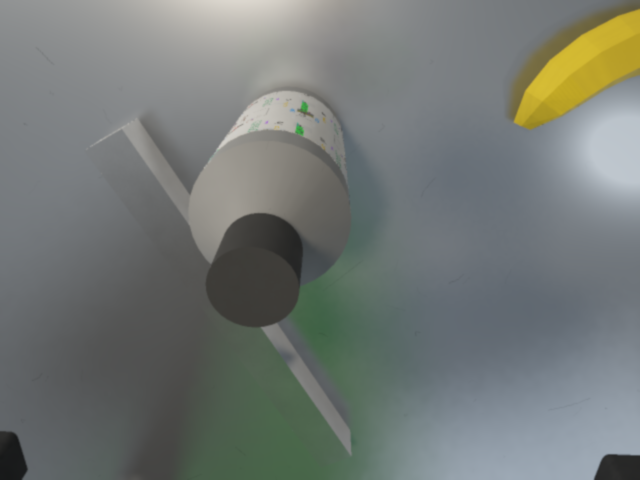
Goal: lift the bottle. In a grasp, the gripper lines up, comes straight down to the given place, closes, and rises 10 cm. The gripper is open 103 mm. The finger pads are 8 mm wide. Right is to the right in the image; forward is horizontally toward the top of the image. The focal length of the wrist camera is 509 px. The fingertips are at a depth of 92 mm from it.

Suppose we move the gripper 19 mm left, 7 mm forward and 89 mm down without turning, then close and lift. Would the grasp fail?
No

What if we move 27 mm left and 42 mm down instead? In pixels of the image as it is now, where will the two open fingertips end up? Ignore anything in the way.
(6, 316) and (408, 332)

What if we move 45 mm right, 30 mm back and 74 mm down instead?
(298, 338) and (605, 349)
